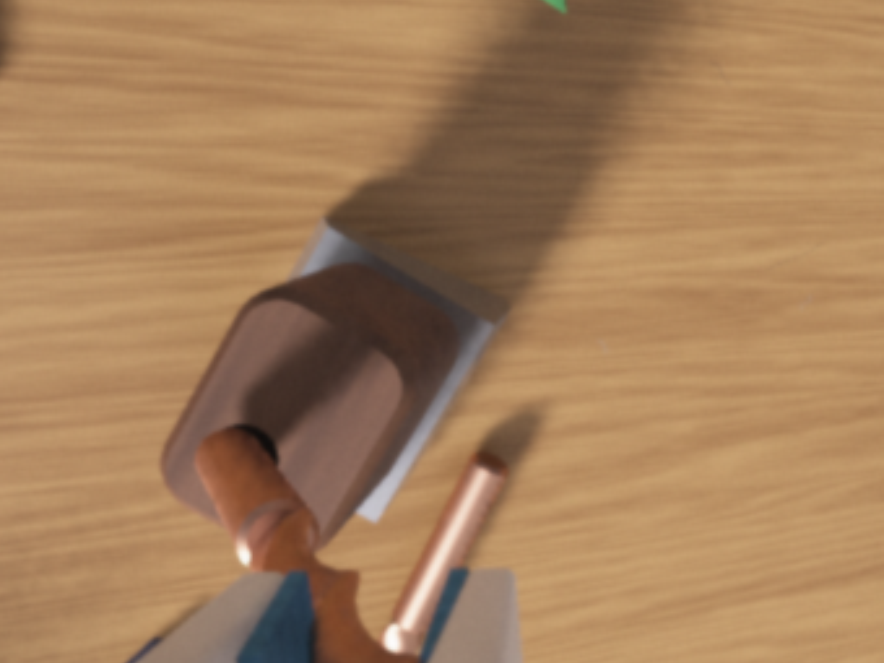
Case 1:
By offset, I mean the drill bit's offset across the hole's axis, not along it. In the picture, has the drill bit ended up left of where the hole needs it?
Yes
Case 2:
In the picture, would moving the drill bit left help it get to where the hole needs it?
No
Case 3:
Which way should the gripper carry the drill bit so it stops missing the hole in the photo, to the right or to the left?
It should carry it to the right.
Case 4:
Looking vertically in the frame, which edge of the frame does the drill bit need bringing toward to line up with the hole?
The bottom edge
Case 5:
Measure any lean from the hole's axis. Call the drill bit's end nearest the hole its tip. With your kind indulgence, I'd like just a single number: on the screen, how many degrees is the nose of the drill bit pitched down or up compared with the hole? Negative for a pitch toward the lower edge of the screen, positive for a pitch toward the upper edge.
-2°
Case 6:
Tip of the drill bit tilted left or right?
Left
